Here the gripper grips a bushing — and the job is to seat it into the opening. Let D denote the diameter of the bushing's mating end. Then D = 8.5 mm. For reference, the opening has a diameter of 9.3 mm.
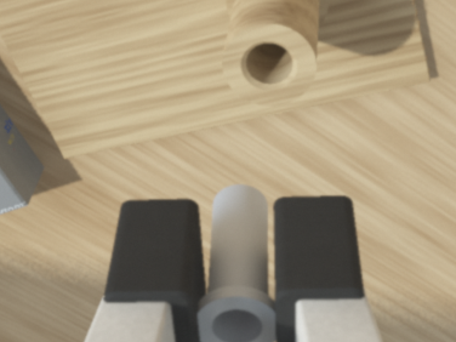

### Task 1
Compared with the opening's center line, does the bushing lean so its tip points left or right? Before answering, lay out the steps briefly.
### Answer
Tip at (240, 206)
20 mm back along its center line: (237, 298)
If it were straight, that would be at (227, 298)
The difference has a component of 10.4 px right
At about 7.32 px/mm, that's 10.4 / 7.32 = 1.4 mm
Its back end leans asin(1.4 / 20) = 4° that way, so its tip points left
=> Left
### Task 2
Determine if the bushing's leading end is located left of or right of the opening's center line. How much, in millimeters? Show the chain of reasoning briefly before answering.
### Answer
Tip at (240, 206), opening at (269, 66)
Gap along the axis ≈ 46.5 mm
Pushed straight in, it lands at (261, 54)
Its miss has a component of 8.9 px left
Scale that way ≈ 5.15 px/mm
Offset = 8.9 / 5.15 = 1.7 mm
=> Left, 1.7 mm
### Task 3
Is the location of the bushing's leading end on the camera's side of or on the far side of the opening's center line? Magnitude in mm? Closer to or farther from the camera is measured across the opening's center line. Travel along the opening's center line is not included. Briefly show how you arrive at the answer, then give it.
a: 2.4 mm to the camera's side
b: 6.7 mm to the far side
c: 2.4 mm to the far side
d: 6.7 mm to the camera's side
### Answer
Tip at (240, 206), opening at (269, 66)
Gap along the axis ≈ 46.5 mm
Pushed straight in, it lands at (261, 54)
Its miss has a component of 10.9 px towards the camera
Scale that way ≈ 4.5 px/mm
Offset = 10.9 / 4.5 = 2.4 mm
=> a
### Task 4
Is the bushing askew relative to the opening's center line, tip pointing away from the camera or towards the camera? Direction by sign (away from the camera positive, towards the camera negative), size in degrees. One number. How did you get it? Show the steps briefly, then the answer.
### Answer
If it were straight, the bushing would be seen about 40° from end-on
It's seen about 39° from end-on
Its back end leans 40 - 39 = 1° towards the camera, so its tip points away from the camera
=> 1
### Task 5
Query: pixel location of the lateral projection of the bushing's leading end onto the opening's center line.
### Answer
(249, 219)
